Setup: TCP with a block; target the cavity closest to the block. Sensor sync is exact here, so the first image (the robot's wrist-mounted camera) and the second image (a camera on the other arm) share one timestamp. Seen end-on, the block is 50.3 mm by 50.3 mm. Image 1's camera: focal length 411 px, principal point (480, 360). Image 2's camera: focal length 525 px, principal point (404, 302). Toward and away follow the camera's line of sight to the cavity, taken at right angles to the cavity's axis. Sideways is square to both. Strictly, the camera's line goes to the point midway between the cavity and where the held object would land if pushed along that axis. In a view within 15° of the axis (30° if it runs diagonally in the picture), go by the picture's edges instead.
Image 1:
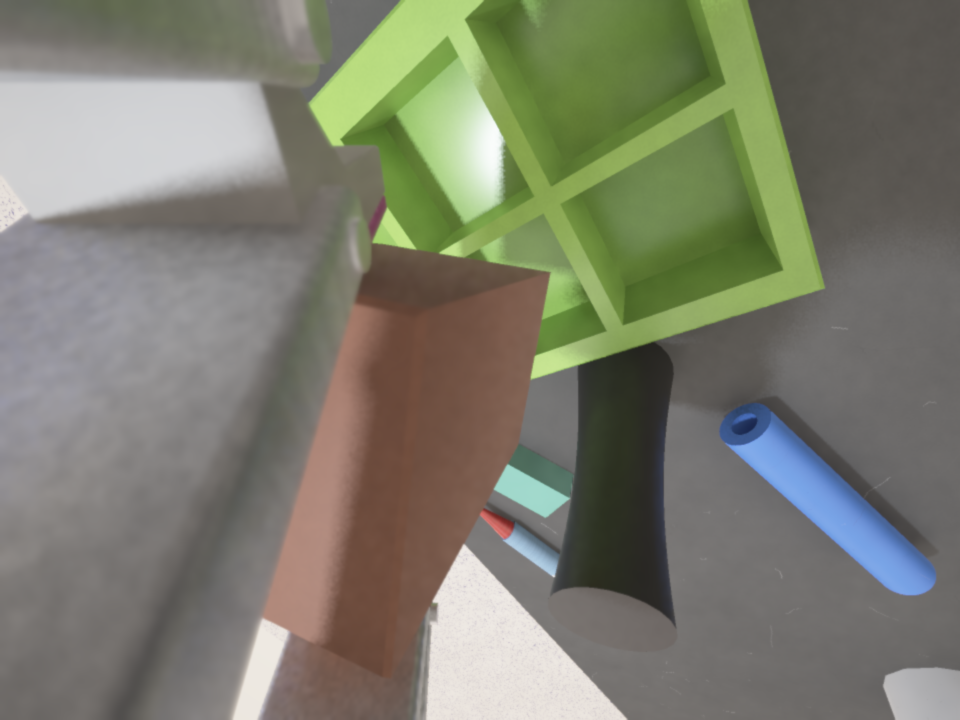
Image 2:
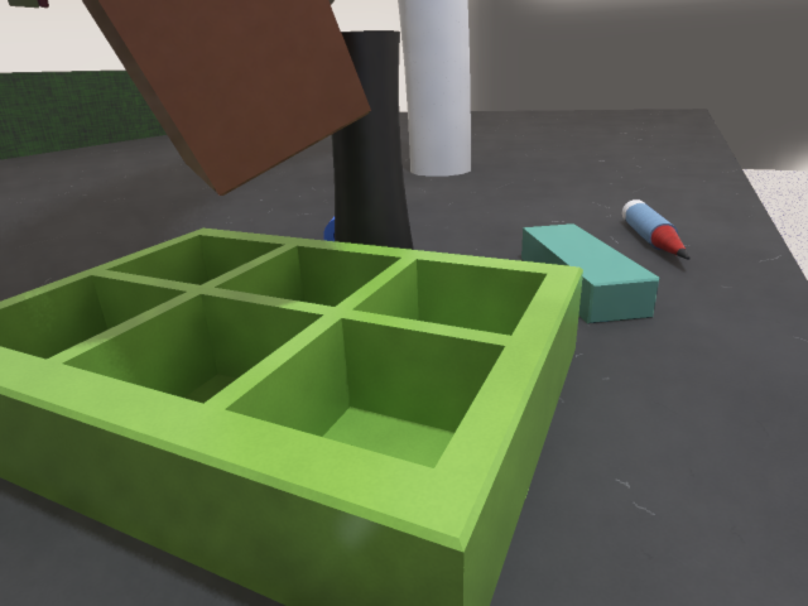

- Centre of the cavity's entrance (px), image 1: (518, 302)
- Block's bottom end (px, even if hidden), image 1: (451, 343)
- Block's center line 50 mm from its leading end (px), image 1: (345, 401)
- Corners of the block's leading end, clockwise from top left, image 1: (384, 246), (547, 274), (516, 439), (374, 398)
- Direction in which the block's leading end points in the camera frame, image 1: [0.32, -0.25, 0.91]
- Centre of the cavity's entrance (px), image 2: (313, 271)
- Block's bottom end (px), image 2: (272, 141)
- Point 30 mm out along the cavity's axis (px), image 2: (303, 193)
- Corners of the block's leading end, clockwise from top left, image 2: (189, 164), (308, 100), (368, 113), (223, 195)
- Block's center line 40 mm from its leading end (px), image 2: (202, 7)
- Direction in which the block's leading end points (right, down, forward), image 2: [0.33, 0.74, 0.58]
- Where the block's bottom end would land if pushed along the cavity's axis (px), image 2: (292, 285)
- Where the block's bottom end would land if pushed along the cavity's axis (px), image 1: (496, 271)

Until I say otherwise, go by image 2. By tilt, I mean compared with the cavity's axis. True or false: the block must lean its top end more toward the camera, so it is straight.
False

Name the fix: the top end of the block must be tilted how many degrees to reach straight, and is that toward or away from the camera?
10 degrees away from the camera

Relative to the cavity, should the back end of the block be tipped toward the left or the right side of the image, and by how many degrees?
Toward the right side, 20 degrees

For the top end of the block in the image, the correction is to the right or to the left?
right

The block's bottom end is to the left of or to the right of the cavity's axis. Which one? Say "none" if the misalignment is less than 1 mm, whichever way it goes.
Left

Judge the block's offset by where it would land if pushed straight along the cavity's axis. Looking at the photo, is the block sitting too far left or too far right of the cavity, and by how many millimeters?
Too far left, 8 mm

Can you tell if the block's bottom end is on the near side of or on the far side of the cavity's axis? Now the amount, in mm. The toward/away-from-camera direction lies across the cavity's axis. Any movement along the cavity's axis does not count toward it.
Near side, 12 mm

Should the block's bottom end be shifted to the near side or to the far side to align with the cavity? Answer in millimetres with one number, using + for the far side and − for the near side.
12

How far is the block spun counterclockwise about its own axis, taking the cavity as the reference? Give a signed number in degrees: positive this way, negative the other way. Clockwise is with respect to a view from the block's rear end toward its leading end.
-35

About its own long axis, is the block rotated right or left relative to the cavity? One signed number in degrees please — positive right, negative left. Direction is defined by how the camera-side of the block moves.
-35

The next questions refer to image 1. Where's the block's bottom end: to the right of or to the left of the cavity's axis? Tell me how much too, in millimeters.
Left, 13 mm

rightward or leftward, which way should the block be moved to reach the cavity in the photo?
rightward
